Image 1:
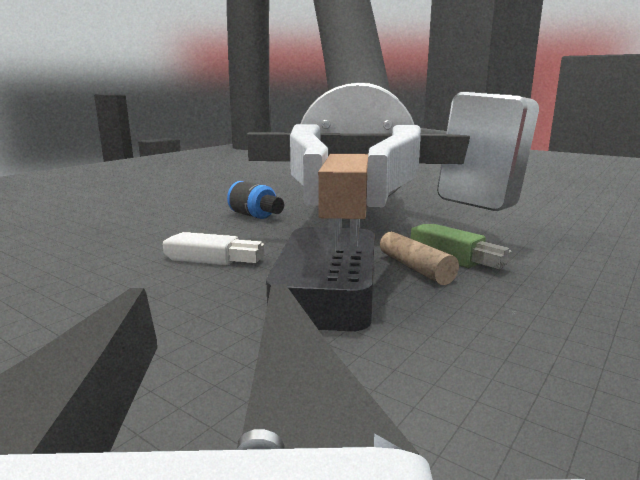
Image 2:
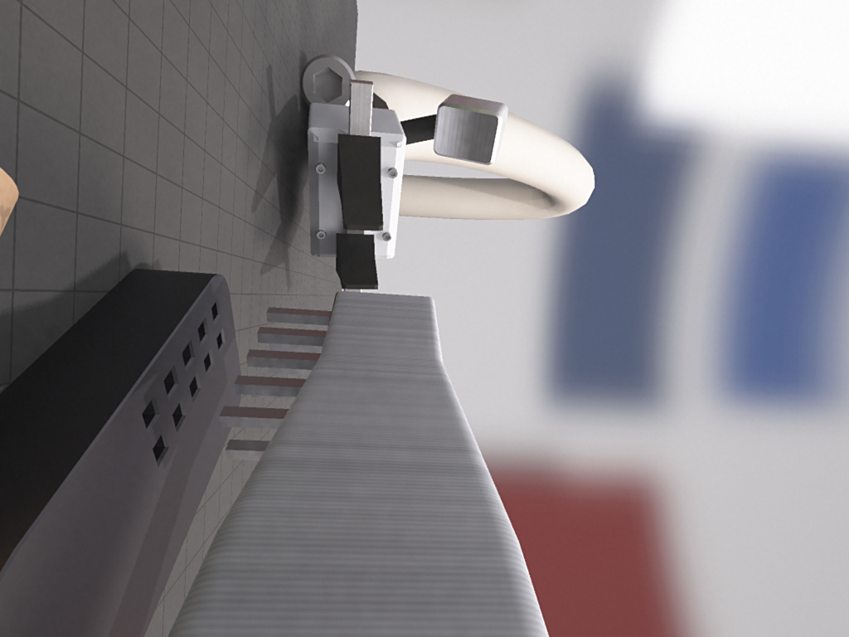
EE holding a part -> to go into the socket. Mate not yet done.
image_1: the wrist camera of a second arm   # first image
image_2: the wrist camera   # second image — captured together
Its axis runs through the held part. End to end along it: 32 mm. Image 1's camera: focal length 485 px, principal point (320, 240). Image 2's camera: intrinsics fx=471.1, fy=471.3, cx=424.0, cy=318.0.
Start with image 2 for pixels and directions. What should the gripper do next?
It's lined up and straight, so guide it straight in.
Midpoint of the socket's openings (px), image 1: (345, 264)
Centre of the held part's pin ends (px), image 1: (345, 239)
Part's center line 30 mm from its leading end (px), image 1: (346, 166)
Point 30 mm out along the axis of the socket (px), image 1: (346, 194)
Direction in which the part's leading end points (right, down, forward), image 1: [0.01, 0.95, 0.32]
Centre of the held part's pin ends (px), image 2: (250, 373)
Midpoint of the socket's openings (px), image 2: (192, 371)
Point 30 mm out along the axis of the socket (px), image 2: (345, 379)
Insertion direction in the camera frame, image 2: [-0.99, -0.06, -0.08]
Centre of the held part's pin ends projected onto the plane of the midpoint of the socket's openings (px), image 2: (192, 370)
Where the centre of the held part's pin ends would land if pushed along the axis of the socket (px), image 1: (345, 264)

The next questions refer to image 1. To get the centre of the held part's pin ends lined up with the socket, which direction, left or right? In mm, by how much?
Right, 0.1 mm
